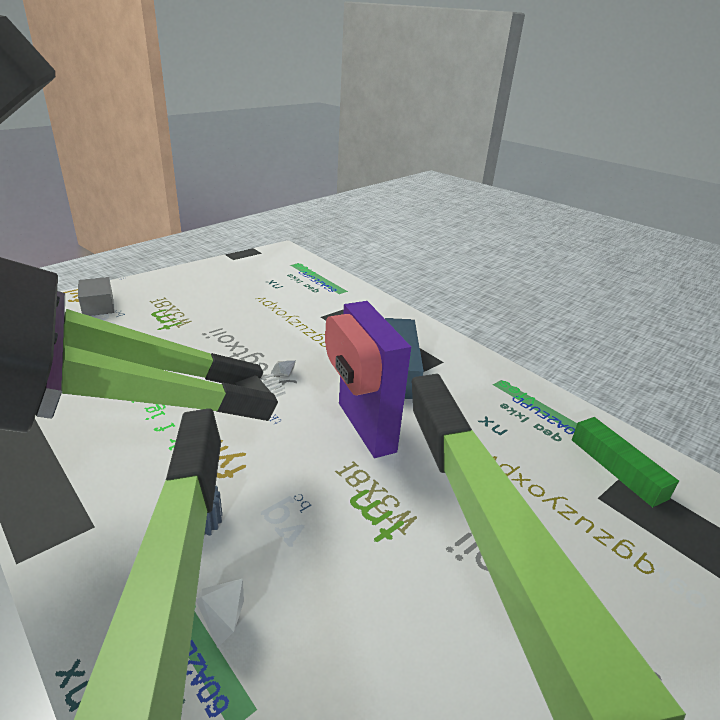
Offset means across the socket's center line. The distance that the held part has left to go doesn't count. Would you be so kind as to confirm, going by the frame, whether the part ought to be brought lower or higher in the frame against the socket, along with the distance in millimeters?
Higher, 0.9 mm

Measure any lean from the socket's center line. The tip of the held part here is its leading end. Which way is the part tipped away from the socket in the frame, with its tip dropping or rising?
rising

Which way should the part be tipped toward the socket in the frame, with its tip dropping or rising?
dropping

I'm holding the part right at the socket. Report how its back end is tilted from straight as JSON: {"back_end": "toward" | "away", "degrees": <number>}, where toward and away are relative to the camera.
{"back_end": "toward", "degrees": 6}

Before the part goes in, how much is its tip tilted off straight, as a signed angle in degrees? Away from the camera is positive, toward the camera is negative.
+6°
